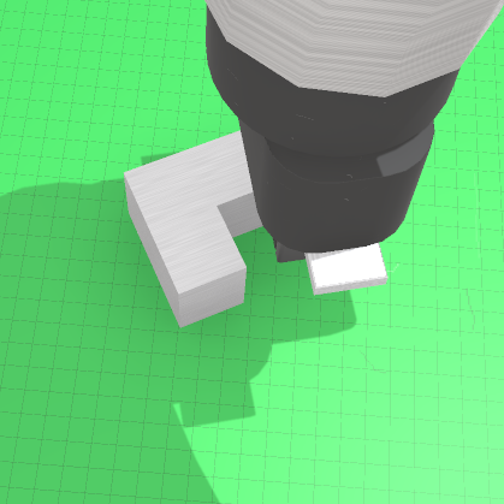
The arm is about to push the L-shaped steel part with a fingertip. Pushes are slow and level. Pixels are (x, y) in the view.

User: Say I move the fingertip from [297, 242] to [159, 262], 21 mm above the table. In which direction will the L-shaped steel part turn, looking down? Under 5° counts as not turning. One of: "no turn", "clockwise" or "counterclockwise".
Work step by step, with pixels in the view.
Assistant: In the view, it goes mostly left.
The center of mass is at [223, 207]. Projected to the push's height, it's at [223, 201].
The push's line passes below the center of mass.
Pushing left, below the center of mass, turns it clockwise.
Answer: clockwise
